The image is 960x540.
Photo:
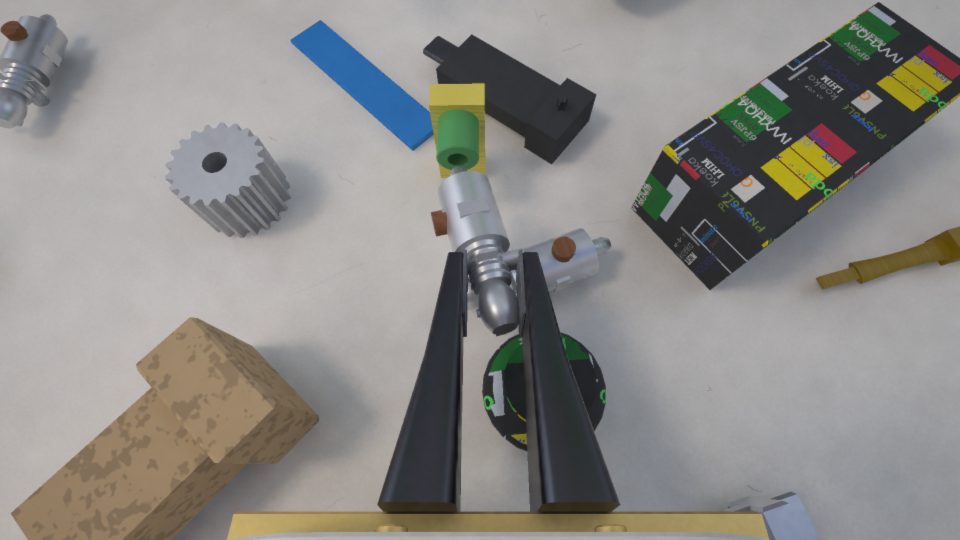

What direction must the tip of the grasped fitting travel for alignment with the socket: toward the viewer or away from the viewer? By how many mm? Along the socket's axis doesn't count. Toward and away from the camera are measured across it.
0 mm
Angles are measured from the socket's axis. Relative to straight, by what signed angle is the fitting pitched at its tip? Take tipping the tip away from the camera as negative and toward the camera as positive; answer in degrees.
-8°
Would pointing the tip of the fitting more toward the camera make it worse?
No
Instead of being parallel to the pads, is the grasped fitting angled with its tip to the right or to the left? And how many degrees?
Left, 14 deg
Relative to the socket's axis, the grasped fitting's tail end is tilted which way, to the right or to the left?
Right
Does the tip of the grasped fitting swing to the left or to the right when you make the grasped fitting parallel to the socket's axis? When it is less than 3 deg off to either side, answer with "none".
Right
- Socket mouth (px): (457, 159)
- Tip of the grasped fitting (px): (457, 169)
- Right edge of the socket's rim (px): (467, 159)
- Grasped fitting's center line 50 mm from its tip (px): (501, 318)
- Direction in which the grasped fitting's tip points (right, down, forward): [-0.24, -0.85, 0.47]
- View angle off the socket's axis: 56 deg
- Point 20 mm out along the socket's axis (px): (456, 218)
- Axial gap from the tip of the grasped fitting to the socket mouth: 4 mm
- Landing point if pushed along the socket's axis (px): (458, 159)
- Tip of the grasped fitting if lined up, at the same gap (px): (457, 170)
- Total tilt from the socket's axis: 16 deg
